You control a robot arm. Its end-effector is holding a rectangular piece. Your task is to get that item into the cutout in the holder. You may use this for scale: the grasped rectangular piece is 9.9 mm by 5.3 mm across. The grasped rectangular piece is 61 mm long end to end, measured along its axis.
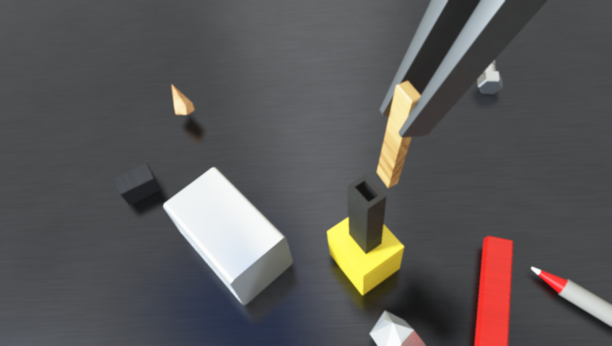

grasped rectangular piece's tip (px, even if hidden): [386, 178]
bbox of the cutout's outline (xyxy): [354, 180, 378, 202]
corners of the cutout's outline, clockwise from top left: [354, 186], [364, 180], [378, 195], [368, 202]
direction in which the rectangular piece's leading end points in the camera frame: [0.01, 0.54, 0.84]
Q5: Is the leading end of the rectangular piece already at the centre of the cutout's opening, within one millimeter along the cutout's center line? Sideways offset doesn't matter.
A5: yes
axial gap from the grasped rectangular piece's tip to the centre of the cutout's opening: 1 mm
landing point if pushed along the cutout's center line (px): [386, 179]
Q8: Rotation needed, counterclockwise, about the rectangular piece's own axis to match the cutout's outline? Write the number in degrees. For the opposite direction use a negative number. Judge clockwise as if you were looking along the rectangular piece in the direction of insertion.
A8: +7
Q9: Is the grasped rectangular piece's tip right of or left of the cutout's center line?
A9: right
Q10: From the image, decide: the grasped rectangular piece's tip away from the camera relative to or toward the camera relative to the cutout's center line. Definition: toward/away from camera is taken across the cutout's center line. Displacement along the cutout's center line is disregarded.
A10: away
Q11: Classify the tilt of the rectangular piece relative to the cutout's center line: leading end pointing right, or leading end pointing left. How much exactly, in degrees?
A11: 5° left
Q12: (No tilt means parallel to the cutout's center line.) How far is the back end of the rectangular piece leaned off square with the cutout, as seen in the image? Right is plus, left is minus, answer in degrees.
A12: 5°
